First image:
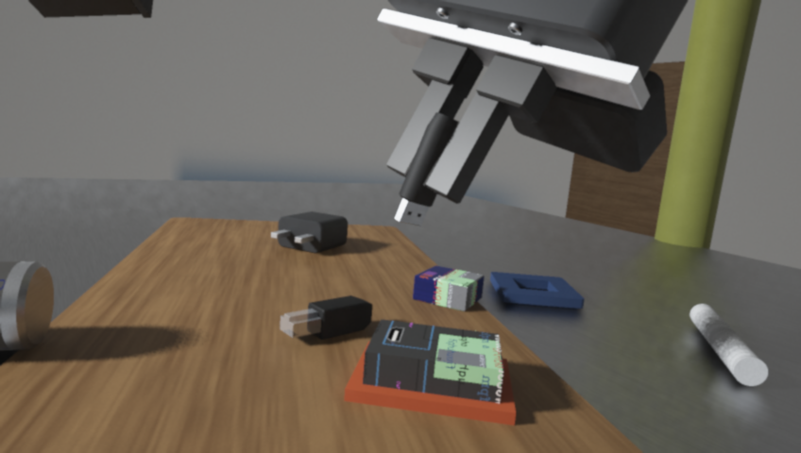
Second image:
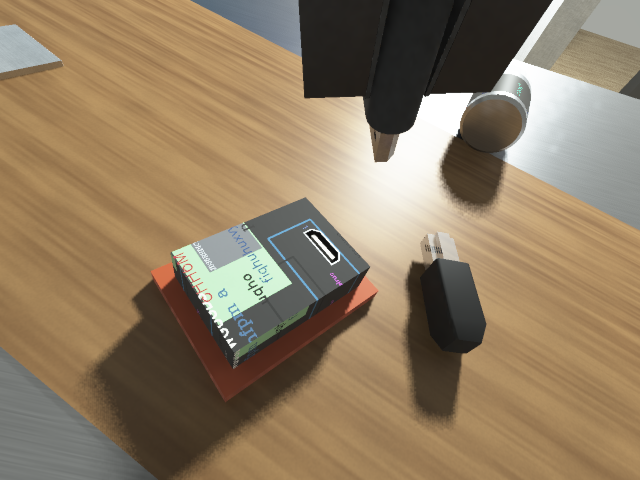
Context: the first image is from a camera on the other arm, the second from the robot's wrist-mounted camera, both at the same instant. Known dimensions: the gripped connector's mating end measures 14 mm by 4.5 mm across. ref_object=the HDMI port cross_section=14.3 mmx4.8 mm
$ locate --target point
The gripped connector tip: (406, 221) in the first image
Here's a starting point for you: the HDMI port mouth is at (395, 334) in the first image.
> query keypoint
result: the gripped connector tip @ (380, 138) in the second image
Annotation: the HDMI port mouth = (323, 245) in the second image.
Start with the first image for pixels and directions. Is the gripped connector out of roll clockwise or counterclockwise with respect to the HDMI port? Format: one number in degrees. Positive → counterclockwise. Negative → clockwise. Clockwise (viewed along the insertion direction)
-35

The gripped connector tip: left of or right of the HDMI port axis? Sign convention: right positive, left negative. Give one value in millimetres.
0.7

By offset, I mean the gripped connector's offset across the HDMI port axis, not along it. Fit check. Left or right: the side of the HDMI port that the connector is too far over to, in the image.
Right

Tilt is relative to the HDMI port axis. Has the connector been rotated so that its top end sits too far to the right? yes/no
yes

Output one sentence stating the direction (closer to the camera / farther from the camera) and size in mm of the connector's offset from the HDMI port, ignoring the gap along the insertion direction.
The connector is 4.3 mm farther from the camera.

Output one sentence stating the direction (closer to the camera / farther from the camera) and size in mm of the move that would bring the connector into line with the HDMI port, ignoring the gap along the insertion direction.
Move it 4.3 mm closer to the camera.
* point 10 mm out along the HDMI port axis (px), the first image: (397, 310)
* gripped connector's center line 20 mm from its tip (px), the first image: (426, 175)
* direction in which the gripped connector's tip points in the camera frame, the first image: [-0.38, 0.91, 0.18]
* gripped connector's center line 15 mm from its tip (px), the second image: (393, 80)
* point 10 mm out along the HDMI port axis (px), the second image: (330, 225)
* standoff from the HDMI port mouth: 45.5 mm
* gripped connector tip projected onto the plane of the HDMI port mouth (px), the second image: (331, 254)
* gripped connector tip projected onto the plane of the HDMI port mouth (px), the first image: (397, 330)

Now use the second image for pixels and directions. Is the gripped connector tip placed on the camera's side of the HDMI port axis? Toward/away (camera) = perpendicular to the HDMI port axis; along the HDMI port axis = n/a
yes

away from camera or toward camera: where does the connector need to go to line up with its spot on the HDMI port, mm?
away from camera, 2.5 mm
